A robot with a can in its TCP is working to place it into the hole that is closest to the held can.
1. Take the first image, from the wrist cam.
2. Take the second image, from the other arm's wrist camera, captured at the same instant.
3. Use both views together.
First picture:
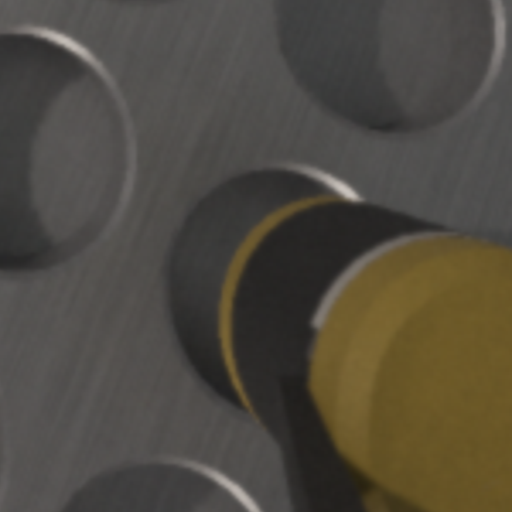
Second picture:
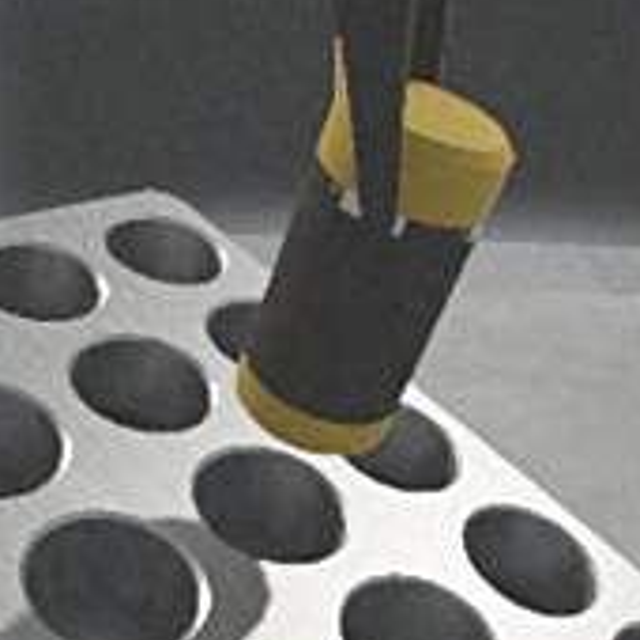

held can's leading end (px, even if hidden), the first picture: (335, 324)
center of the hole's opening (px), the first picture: (283, 293)
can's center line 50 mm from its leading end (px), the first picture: (490, 424)
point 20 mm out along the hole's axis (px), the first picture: (321, 318)
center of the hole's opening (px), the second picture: (272, 502)
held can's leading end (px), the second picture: (308, 409)
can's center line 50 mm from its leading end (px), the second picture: (417, 145)
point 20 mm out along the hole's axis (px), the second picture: (307, 418)
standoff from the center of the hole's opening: 2.25 cm
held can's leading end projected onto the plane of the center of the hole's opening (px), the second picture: (269, 504)
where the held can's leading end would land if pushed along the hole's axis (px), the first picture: (291, 296)

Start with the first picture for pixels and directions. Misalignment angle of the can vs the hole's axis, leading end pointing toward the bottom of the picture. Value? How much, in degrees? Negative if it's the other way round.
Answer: 0

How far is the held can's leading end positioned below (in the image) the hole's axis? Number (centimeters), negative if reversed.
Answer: 0.03
